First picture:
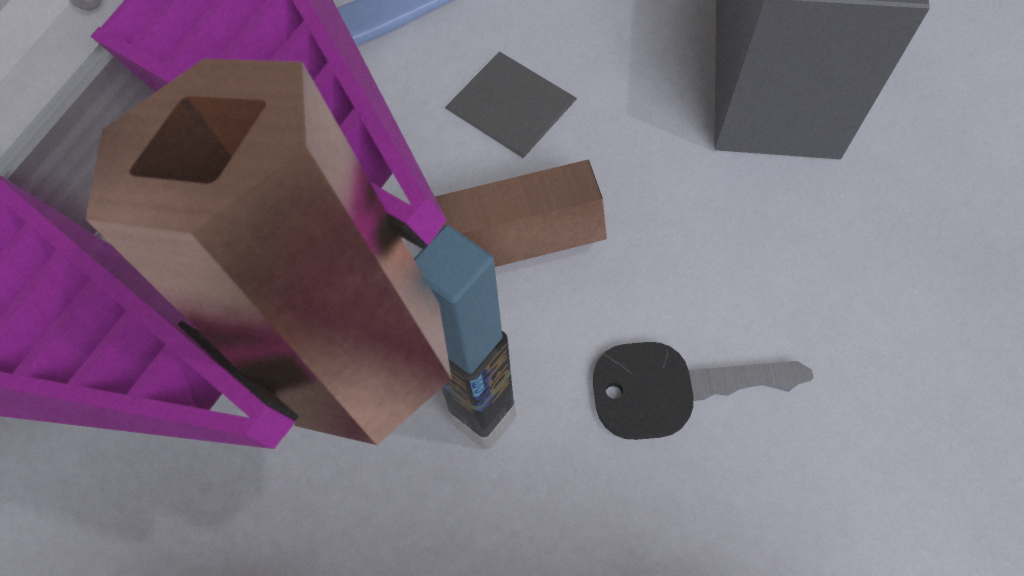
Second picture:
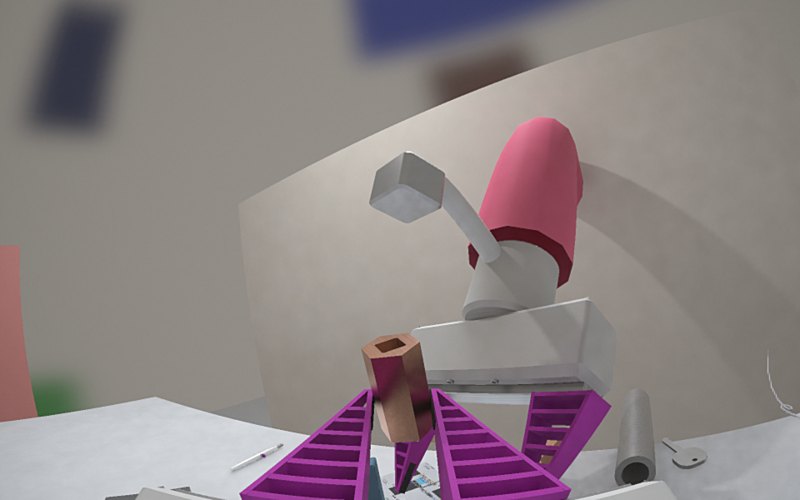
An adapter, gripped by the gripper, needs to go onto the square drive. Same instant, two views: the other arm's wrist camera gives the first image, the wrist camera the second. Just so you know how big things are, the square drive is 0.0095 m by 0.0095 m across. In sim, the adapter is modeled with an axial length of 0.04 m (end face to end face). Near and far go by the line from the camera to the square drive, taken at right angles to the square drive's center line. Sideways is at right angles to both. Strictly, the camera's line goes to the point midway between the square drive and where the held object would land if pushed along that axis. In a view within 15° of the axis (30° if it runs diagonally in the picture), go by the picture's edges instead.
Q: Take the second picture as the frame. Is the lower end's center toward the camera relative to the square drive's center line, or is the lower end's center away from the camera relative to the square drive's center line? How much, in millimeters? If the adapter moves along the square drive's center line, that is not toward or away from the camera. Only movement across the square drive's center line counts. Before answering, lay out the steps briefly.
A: The second picture: lower end at (408, 427), square drive at (363, 462)
The first picture: lower end at (370, 364), square drive at (449, 261)
Let g be the gap along the axis, d the offset away from the second picture's camera, and s the offset to the right in the second picture
s ≈ 21.1 mm
In the second picture it looks 10.7 mm out along the axis: 0.92 g + 0.39 d - 0.03 s = 10.7
In the first picture it looks -10.5 mm out along the axis: 0.45 g - 0.62 d - 0.64 s = -10.5
Solving: g = 11.0 mm, d = 3.1 mm
So: Away, 3.1 mm
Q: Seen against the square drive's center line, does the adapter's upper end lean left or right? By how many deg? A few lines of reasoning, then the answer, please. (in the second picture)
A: Lower end at (408, 427)
30 mm back along its center line: (394, 367)
If it were straight, that would be at (396, 360)
The difference has a component of 3.9 px left
At about 2.5 px/mm, that's 3.9 / 2.5 = 1.6 mm
Its upper end leans asin(1.6 / 30) = 3° that way, so its lower end points right
So: Left, 3°
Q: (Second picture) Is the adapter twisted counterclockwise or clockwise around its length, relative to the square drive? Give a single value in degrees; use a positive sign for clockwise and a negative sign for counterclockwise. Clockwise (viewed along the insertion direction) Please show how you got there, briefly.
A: Across its lower end, its midline runs from (386, 436) to (429, 419)
Matched to the square drive, that would run from (384, 431) to (431, 423)
So it's rolled about 21° counterclockwise
So: -21
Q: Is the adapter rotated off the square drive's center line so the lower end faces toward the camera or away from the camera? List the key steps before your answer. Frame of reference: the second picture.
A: If it were straight, the adapter would be seen about 71° from end-on
It's seen about 54° from end-on
Its upper end leans 71 - 54 = 17° toward the camera, so its lower end points away from the camera
So: Away
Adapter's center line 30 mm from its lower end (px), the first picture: (252, 209)
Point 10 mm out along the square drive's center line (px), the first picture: (442, 228)
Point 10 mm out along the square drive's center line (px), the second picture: (359, 440)
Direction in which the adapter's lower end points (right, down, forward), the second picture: [0.18, 0.97, 0.17]
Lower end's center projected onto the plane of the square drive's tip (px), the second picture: (412, 450)
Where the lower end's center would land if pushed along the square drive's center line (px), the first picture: (384, 391)
